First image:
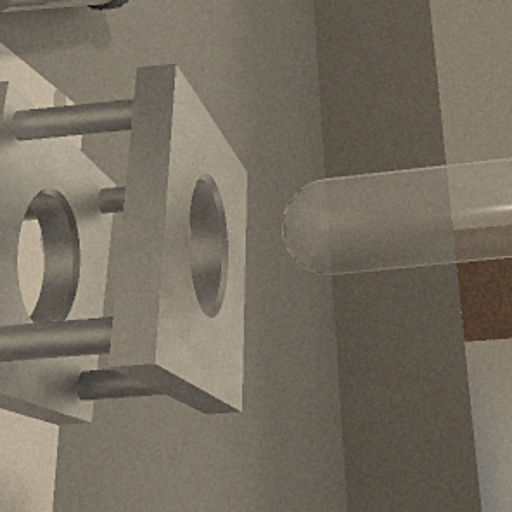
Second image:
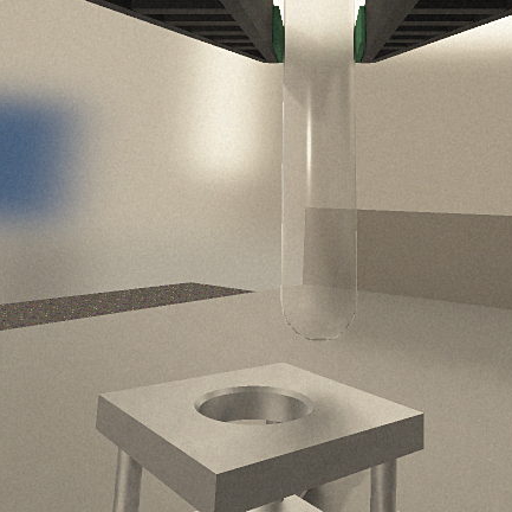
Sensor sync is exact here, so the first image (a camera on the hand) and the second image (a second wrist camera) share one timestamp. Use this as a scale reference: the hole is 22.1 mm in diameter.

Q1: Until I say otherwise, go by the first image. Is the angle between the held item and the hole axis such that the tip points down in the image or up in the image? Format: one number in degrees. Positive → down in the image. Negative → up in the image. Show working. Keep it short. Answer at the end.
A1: Tip at x=284, y=231
30 mm back along its center line: x=434, y=215
If it were straight, that would be at x=434, y=217
The difference has a component of 2.5 px up in the image
At about 5.23 px/mm, that's 2.5 / 5.23 = 0.5 mm
Its tail end leans asin(0.5 / 30) = 1° that way, so its tip points down in the image
Answer: 1

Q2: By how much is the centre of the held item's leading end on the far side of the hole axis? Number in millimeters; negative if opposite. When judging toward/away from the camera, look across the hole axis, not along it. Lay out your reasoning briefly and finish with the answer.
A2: The first image: tip at x=284, y=231, hole at x=209, y=244
The second image: tip at x=319, y=340, hole at x=254, y=403
Let g be the gap along the axis, d the offset away from the first image's camera, and s the offset downward in the first image
s ≈ -1.2 mm
In the first image it looks 14.6 mm out along the axis: 0.96 g + 0.27 d = 14.6
In the second image it looks 14.7 mm across the axis (right is positive): 0.58 d + 0.81 s = 14.7
Solving: g = 7.6 mm, d = 27.0 mm
Answer: 27.0

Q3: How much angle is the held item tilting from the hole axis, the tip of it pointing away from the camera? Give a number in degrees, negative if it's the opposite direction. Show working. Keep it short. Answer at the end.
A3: If it were straight, the held item would be seen about 79° from end-on
It's seen about 76° from end-on
Its tail end leans 79 - 76 = 3° towards the camera, so its tip points away from the camera
Answer: 3
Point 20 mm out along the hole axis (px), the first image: x=326, y=234
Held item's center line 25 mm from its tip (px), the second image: x=319, y=233
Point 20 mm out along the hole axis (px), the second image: x=260, y=299
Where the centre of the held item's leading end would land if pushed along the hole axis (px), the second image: x=318, y=373
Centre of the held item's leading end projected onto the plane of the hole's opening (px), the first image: x=246, y=234

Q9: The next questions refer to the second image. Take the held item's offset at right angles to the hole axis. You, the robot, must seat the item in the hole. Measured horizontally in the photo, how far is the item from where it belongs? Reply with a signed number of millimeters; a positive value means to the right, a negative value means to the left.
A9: +13.6 mm

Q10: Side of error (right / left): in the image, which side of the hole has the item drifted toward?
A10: Right

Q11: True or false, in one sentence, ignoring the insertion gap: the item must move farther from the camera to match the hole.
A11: False, it must not move farther from the camera.

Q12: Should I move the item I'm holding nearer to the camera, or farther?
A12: I should move it nearer.
